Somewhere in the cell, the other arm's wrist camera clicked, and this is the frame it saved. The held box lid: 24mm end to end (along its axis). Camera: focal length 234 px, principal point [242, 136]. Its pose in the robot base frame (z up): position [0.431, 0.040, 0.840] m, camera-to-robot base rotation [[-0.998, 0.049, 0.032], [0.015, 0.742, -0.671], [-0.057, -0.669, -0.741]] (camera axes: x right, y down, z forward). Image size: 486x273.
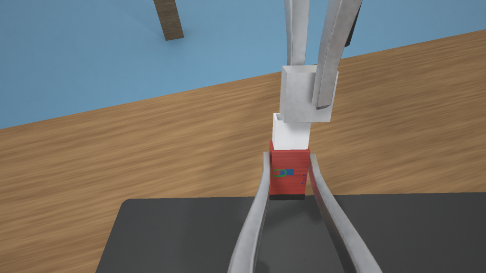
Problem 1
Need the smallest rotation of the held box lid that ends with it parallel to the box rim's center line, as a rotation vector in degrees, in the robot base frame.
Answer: [1, 0, 0]
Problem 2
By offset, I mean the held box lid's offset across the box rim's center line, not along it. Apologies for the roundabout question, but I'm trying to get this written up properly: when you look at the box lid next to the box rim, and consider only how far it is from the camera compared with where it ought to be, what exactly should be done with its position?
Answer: Move it farther from the camera
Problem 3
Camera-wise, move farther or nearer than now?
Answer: Farther
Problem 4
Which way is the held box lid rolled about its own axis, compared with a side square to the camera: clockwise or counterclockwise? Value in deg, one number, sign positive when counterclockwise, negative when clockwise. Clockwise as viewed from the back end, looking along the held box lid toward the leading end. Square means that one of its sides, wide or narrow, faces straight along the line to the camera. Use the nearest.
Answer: 16
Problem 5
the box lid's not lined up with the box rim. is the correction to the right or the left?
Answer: to the left
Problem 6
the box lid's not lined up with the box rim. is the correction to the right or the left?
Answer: to the left
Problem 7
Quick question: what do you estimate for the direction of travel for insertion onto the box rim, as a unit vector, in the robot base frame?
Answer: [0.04, 0.34, -0.94]
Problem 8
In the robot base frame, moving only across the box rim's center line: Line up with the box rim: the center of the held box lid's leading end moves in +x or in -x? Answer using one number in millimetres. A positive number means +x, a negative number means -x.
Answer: 4
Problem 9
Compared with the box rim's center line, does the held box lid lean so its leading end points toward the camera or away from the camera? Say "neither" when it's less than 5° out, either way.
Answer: neither
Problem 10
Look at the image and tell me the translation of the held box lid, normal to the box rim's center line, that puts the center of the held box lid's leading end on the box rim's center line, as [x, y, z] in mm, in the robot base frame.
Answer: [4.5, -6.3, -2.1]
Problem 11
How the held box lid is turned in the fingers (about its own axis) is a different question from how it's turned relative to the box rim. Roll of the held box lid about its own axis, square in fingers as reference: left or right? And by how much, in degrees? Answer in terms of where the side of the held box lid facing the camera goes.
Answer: Left, 22°
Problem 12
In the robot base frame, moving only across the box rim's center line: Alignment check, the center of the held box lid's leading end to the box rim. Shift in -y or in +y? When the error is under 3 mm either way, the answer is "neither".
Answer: -y
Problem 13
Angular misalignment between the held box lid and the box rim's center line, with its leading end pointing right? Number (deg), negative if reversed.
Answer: 0
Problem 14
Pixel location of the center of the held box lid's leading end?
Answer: [303, 116]
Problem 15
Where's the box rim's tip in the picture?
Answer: [291, 116]
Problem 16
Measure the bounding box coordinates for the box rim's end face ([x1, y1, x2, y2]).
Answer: [273, 112, 311, 120]
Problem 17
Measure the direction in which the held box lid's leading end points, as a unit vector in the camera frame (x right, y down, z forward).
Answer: [0.02, 0.87, 0.48]
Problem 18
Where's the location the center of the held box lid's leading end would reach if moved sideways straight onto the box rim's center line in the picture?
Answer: [292, 112]
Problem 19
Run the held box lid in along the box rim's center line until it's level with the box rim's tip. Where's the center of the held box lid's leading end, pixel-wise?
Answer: [302, 121]
